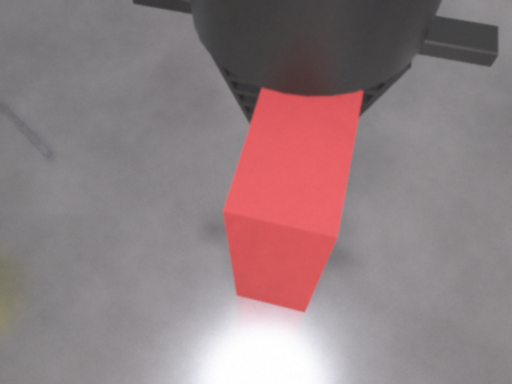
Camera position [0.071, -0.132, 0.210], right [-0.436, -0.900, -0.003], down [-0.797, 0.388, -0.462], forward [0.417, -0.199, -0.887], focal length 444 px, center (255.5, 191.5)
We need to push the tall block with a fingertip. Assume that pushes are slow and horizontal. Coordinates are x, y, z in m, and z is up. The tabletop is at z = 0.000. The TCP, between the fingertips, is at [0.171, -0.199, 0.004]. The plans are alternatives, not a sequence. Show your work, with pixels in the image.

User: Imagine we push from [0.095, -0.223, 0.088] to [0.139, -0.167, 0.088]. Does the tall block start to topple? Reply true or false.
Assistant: Center of mass: [288, 211]
Path: [491, 194] to [262, 153]
The push is 0.088 m up, and the edge of the base is 0.017 m past the center of mass.
Tipping takes table friction over about 0.2, and most tables have more.
Answer: true

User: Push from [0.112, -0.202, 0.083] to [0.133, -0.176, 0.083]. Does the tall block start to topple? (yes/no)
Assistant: Center of mass: [288, 211]
Path: [396, 186] to [295, 165]
The push is 0.083 m up, and the edge of the base is 0.017 m past the center of mass.
Tipping takes table friction over about 0.2, and most tables have more.
Answer: yes
